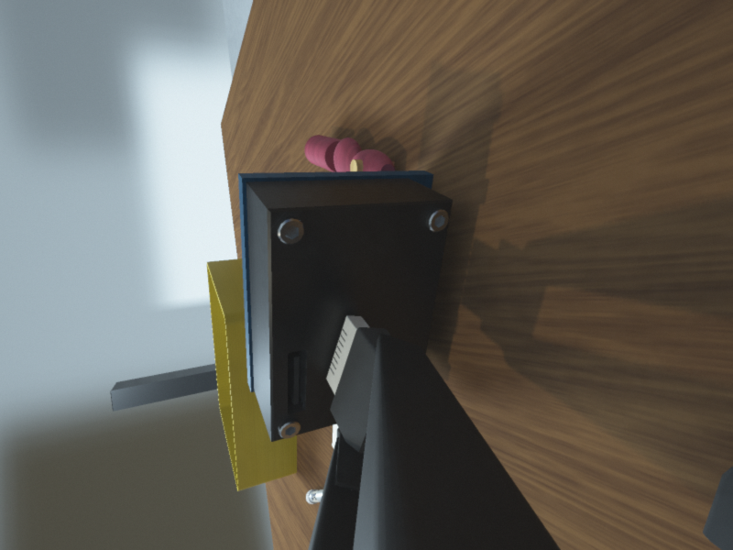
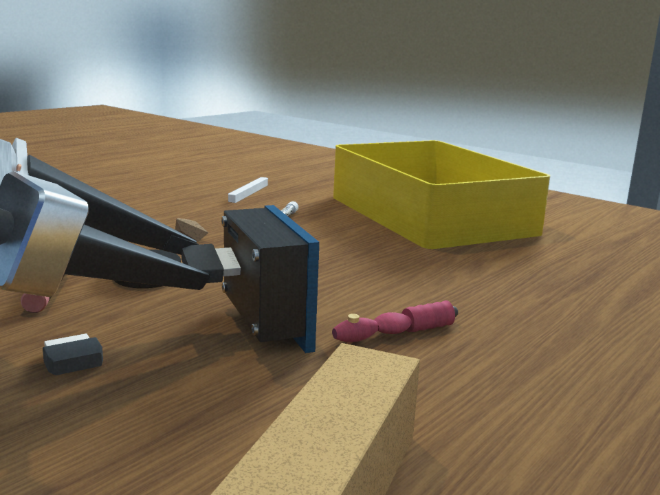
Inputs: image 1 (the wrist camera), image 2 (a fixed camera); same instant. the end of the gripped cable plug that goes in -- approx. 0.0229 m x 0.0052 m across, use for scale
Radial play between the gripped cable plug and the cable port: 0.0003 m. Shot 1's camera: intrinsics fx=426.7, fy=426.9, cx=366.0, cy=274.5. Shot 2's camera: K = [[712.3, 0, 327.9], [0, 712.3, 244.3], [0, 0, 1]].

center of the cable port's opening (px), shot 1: [297, 383]
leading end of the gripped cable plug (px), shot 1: [343, 348]
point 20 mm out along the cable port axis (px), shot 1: [318, 429]
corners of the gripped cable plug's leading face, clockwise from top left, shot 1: [346, 315], [361, 316], [340, 378], [325, 378]
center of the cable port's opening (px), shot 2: [232, 233]
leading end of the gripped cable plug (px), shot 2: [235, 261]
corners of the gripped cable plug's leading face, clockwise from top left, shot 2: [231, 247], [241, 267], [240, 275], [230, 254]
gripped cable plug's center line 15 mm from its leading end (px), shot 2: [210, 262]
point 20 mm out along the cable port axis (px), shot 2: [200, 235]
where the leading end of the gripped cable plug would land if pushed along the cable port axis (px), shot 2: [237, 260]
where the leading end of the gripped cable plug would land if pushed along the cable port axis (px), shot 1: [342, 345]
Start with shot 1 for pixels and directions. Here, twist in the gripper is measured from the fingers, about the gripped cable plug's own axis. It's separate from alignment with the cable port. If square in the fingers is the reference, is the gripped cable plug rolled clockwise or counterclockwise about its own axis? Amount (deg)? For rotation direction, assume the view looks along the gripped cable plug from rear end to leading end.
3° counterclockwise
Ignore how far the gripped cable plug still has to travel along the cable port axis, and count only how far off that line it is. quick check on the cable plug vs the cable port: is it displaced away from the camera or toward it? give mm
toward the camera, 3.7 mm
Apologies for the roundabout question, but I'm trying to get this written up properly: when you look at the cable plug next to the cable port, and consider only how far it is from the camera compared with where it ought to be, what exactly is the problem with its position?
It's too close to the camera
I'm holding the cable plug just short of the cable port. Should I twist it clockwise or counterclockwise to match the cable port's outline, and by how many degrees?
Counterclockwise, 14 degrees.
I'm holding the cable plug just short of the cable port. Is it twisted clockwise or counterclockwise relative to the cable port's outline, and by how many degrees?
Clockwise, 14 degrees.
